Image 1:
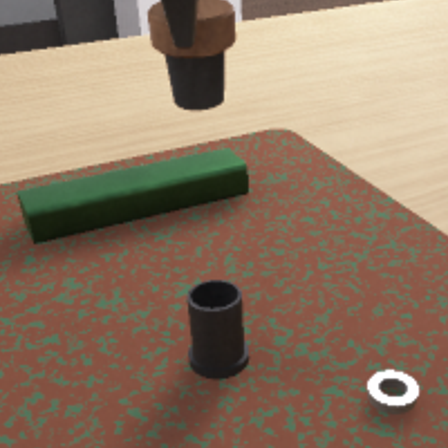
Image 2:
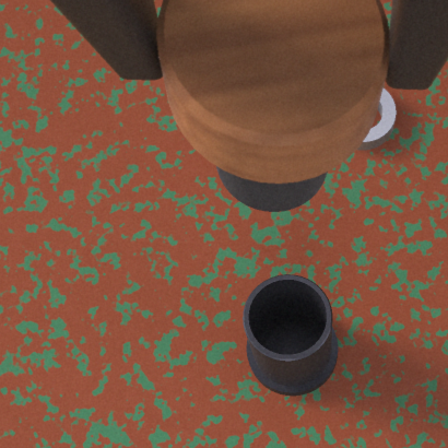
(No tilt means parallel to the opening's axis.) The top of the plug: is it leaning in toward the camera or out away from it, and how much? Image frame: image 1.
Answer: In toward the camera, 4 degrees
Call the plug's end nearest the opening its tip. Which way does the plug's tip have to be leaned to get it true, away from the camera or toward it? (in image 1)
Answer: Toward
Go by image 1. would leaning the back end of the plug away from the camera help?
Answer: yes
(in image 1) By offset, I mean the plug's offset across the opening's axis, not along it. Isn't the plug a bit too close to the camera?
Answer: Yes
